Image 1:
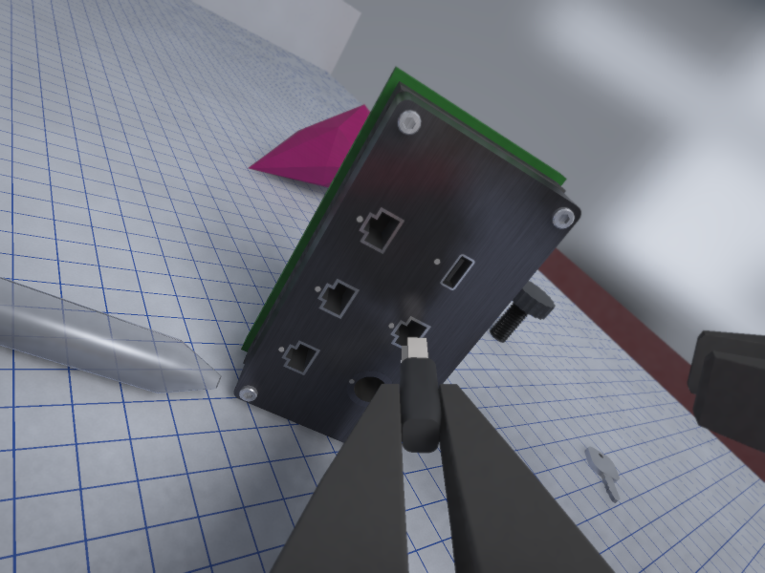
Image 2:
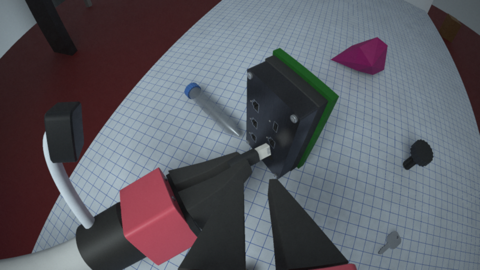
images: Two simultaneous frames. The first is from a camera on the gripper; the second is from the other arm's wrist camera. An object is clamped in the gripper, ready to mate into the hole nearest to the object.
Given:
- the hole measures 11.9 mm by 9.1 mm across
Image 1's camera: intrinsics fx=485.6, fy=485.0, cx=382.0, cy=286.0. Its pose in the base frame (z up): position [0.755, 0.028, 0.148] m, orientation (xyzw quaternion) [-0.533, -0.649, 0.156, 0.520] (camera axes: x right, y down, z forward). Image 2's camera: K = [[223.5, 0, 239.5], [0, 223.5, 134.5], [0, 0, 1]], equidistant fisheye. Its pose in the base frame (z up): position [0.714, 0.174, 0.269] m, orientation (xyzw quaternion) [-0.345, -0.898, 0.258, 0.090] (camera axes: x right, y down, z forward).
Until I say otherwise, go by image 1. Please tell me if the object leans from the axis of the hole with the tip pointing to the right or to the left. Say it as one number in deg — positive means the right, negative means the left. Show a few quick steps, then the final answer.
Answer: Tip at [416, 351]
30 mm back along its center line: [419, 401]
If it were straight, that would be at [422, 409]
The difference has a component of 2.8 px to the left
At about 3.25 px/mm, that's 2.8 / 3.25 = 0.9 mm
Its back end leans asin(0.9 / 30) = 2° that way, so its tip points to the right
=> 2

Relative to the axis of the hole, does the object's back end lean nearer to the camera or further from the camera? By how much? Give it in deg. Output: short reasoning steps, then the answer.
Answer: If it were straight, the object would be seen about 36° from end-on
It's seen about 30° from end-on
Its back end leans 36 - 30 = 6° nearer to the camera, so its tip points further from the camera
=> Nearer, 6°

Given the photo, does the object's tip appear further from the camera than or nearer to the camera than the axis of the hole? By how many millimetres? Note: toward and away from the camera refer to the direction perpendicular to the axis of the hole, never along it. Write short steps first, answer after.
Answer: Image 1: tip at [416, 351], hole at [410, 335]
Image 2: tip at [268, 148], hole at [272, 142]
Let g be the gap along the axis, d the offset away from image 1's camera, and s the offset to the right in image 1
s ≈ 1.5 mm
In image 1 it looks 6.1 mm out along the axis: 0.56 g + 0.83 d - 0.01 s = 6.1
In image 2 it looks 6.3 mm out along the axis: 0.92 g + 0.2 d - 0.33 s = 6.3
Solving: g = 6.8 mm, d = 2.8 mm
=> Further, 2.8 mm

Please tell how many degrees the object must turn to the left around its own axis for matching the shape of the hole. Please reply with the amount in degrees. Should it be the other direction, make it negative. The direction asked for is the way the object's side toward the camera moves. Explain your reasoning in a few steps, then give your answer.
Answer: Across its tip, its midline runs from [404, 351] to [428, 351]
Matched to the hole, that would run from [406, 345] to [426, 357]
So it's rolled about 31° to the left
=> -31

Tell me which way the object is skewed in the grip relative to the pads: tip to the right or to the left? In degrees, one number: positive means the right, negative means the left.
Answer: 2
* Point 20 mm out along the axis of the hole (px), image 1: [413, 368]
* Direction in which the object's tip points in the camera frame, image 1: [0.04, -0.39, 0.92]
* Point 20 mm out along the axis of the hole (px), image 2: [256, 152]
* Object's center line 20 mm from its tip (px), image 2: [252, 156]
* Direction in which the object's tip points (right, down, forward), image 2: [0.87, -0.39, 0.30]
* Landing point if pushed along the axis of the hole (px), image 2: [273, 145]
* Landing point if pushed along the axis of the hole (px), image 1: [415, 340]
